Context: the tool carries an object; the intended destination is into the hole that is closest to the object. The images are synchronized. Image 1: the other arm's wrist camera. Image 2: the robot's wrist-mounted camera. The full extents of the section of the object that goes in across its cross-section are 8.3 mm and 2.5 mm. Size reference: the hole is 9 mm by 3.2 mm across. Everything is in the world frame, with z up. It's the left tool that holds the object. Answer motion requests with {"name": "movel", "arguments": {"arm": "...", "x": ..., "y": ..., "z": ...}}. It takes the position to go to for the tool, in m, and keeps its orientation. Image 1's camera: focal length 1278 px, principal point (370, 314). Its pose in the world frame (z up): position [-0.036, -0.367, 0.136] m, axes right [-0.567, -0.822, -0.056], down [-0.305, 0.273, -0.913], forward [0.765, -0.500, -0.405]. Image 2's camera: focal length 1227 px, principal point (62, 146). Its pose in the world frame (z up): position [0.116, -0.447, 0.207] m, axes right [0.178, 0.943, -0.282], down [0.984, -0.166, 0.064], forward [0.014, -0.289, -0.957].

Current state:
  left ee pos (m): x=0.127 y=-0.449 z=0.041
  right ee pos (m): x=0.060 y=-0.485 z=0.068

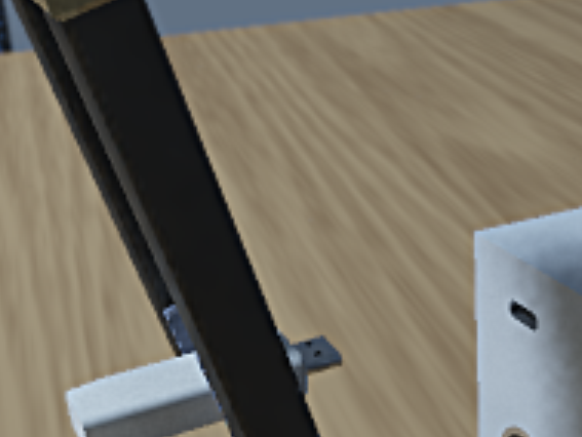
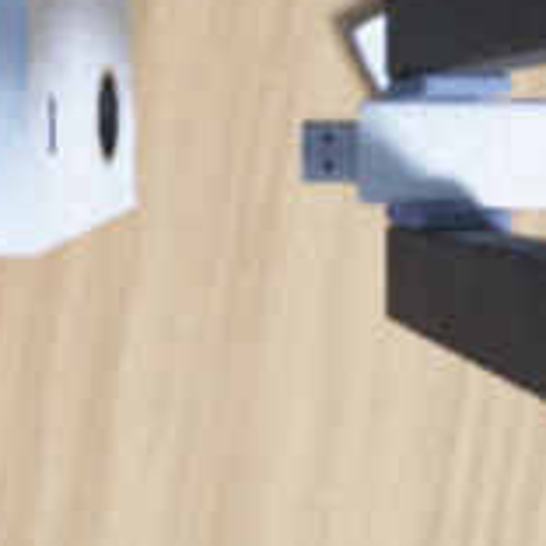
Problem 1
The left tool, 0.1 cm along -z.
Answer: {"name": "movel", "arguments": {"arm": "left", "x": 0.127, "y": -0.449, "z": 0.040}}
